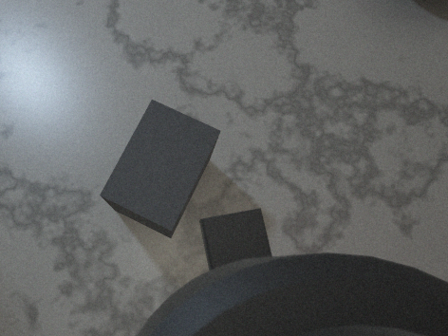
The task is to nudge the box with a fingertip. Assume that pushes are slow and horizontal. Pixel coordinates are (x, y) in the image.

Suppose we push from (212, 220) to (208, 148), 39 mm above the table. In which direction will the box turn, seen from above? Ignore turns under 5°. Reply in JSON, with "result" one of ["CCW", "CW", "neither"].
{"result": "CCW"}
